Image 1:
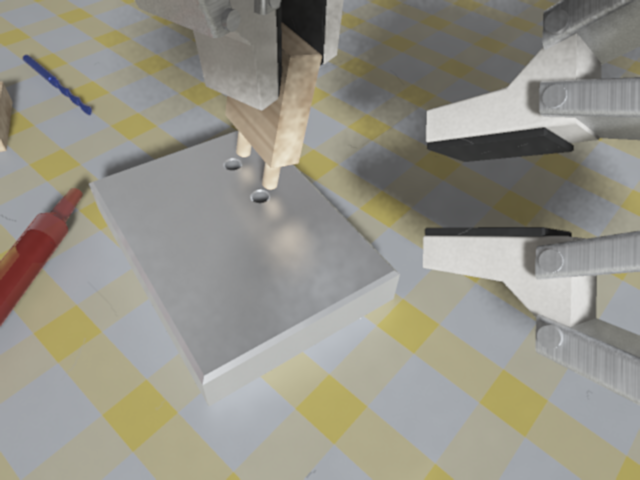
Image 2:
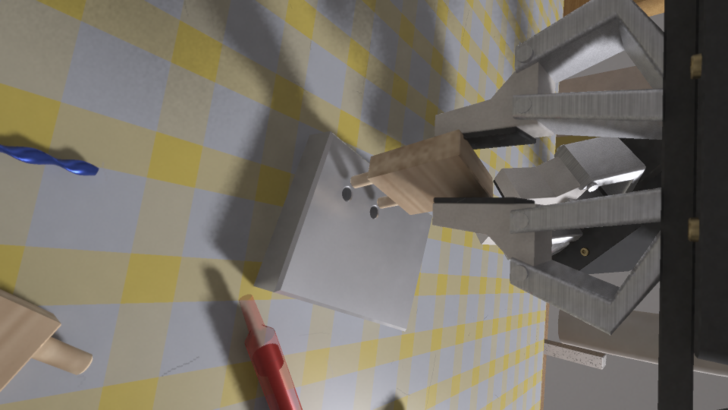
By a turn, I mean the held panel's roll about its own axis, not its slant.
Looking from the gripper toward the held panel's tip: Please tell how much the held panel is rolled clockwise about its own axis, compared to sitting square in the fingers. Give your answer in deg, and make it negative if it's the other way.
+24
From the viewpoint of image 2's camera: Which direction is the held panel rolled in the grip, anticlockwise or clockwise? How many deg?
24 deg clockwise
